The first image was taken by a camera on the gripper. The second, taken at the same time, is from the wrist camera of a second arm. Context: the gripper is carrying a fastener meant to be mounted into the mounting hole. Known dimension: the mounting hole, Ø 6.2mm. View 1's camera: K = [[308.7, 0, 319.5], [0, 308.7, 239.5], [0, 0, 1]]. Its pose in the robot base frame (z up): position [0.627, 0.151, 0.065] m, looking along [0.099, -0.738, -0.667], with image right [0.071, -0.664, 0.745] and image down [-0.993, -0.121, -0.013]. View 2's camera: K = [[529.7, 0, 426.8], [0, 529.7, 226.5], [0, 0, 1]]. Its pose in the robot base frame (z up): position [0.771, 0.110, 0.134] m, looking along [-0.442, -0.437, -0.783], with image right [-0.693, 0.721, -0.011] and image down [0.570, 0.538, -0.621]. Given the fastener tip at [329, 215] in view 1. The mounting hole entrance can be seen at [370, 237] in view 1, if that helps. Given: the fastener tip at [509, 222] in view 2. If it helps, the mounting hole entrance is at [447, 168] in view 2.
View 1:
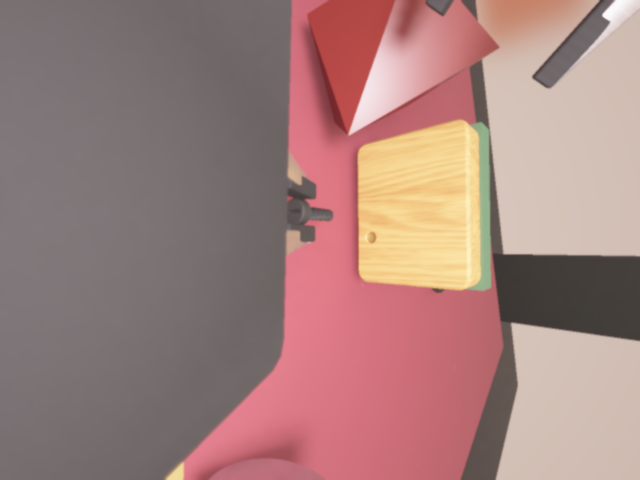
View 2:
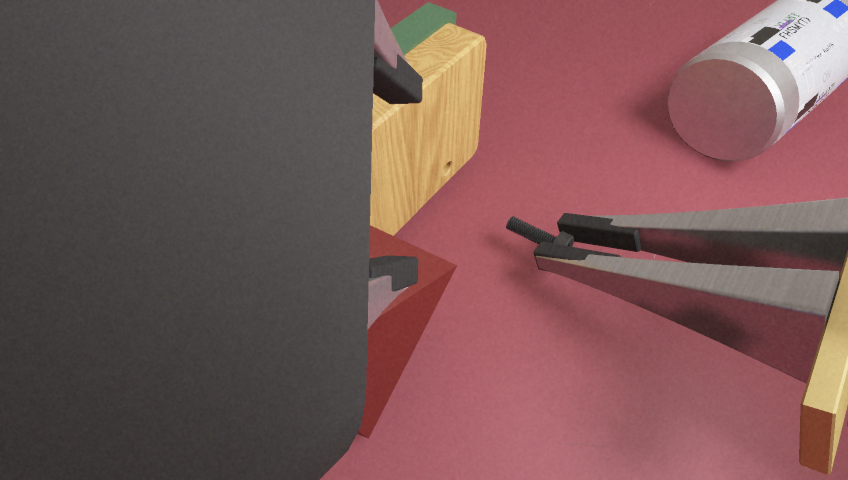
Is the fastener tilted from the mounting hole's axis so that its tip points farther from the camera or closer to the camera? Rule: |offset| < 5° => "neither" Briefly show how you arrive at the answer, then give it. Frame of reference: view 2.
If it were straight, the fastener would be seen about 75° from end-on
It's seen about 72° from end-on
Its back end leans 75 - 72 = 3° closer to the camera, so its tip points farther from the camera
So: neither

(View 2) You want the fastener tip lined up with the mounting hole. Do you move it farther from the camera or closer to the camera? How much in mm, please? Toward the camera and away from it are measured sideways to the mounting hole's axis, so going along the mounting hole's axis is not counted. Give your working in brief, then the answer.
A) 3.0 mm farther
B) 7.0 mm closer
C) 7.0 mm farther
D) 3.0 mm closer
View 2: tip at [509, 222], mounting hole at [447, 168]
View 1: tip at [329, 215], mounting hole at [370, 237]
Let g be the gap along the axis, d the offset away from view 2's camera, and s the offset downward in view 2
s ≈ 7.6 mm
In view 2 it looks 32.0 mm out along the axis: 0.92 g + 0.4 d - 0.01 s = 32.0
In view 1 it looks -10.3 mm across the axis (down is positive): 0.64 d - 0.77 s = -10.3
Solving: g = 37.9 mm, d = -7.0 mm
So: C
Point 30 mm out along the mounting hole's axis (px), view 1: [338, 236]
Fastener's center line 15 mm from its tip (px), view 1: [309, 213]
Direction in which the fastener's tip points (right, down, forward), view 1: [0.61, 0.00, 0.79]
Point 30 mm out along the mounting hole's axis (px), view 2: [506, 199]
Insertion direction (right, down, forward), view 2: [-0.80, -0.47, 0.38]
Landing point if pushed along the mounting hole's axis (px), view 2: [433, 181]
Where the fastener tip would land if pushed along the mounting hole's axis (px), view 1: [371, 219]

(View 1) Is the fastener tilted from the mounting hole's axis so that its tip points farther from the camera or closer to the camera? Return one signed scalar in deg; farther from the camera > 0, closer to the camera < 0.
+4

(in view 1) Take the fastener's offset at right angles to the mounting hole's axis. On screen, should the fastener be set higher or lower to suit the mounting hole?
lower

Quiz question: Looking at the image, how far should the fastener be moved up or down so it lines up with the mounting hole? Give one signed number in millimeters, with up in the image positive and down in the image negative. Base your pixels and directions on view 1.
-10.3 mm
